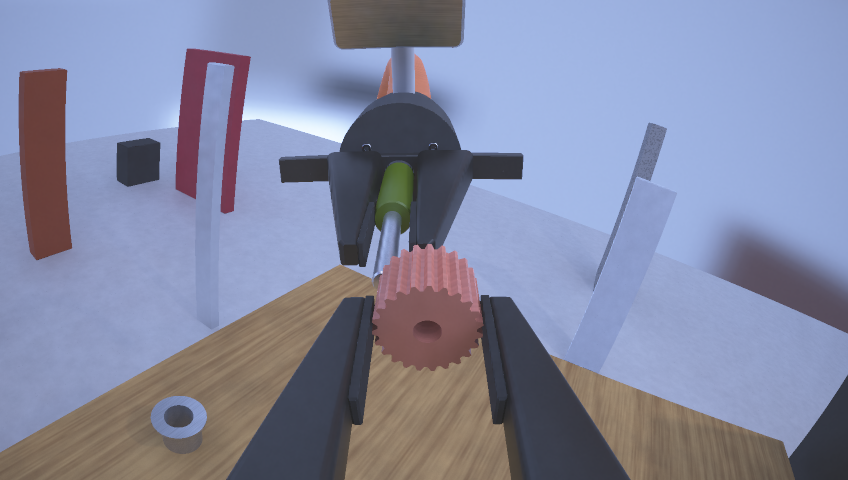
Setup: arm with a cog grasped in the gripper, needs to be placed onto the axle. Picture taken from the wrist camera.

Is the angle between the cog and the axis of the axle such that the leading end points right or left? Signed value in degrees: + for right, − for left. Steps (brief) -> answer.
Leading end at (427, 286)
10 mm back along its center line: (427, 308)
If it were straight, that would be at (428, 306)
The difference has a component of 0.7 px left
At about 3.86 px/mm, that's 0.7 / 3.86 = 0.2 mm
Its rear end leans asin(0.2 / 10) = 1° that way, so its leading end points right
Answer: +1

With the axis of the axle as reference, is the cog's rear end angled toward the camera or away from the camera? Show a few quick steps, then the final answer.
Leading end at (427, 286)
10 mm back along its center line: (427, 308)
If it were straight, that would be at (428, 306)
The difference has a component of 1.9 px away from the camera
At about 3.2 px/mm, that's 1.9 / 3.2 = 0.6 mm
Its rear end leans asin(0.6 / 10) = 3° that way, so its leading end points toward the camera
Answer: away

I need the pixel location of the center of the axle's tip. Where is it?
(383, 282)

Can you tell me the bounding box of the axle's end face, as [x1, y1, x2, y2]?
[373, 273, 394, 291]

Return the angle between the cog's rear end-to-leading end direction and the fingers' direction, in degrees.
1 degree

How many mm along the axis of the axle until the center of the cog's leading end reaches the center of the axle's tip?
0.9 mm

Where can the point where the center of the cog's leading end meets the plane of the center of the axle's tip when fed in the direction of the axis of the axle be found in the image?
(427, 284)
